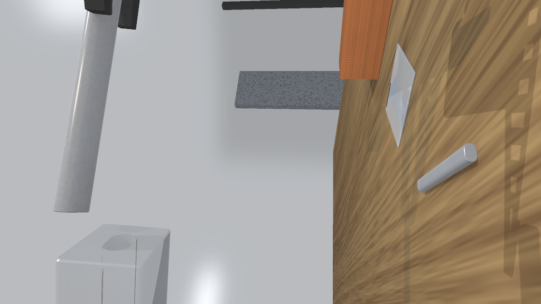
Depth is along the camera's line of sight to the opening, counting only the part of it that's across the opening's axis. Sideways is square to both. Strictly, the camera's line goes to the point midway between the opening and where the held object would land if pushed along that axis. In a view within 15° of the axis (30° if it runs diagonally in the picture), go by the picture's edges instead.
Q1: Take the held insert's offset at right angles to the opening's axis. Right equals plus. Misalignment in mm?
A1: -11.0 mm
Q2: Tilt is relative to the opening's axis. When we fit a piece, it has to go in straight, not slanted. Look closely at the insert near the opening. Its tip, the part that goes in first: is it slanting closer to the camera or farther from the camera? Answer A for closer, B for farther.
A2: A
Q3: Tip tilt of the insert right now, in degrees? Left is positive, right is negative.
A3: +7°
